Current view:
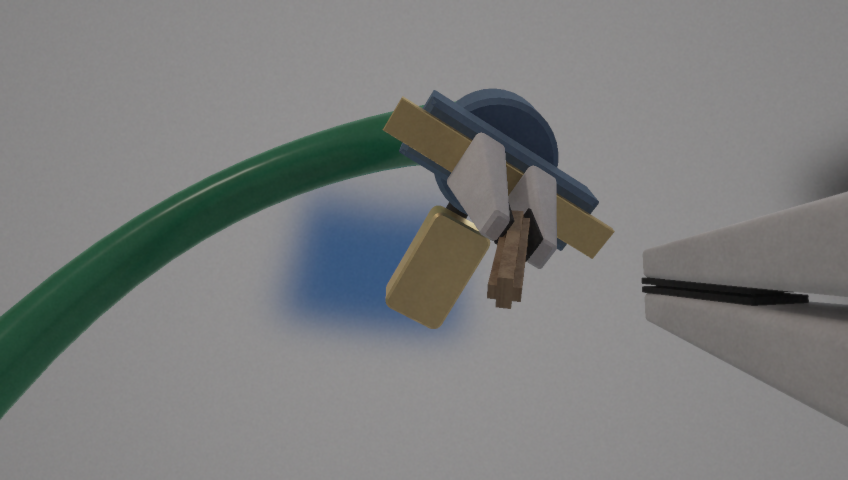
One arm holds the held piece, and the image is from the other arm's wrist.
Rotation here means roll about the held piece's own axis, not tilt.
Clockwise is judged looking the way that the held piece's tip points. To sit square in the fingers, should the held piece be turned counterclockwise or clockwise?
Counterclockwise
